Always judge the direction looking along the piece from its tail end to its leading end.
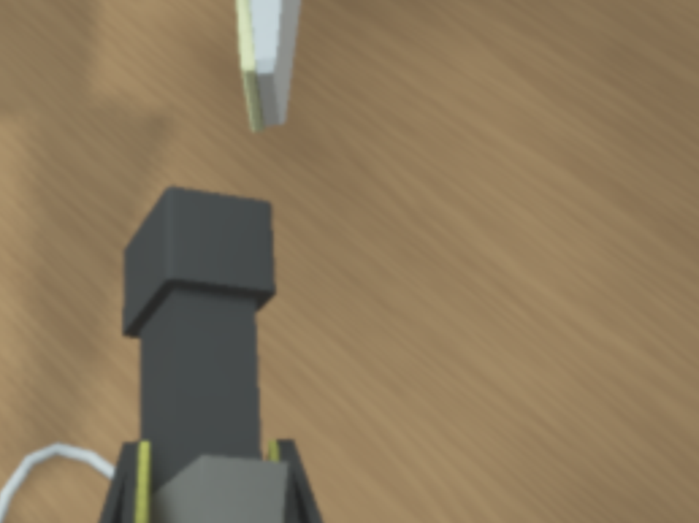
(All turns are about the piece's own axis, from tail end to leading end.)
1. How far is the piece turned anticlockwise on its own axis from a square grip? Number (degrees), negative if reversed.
-20.2
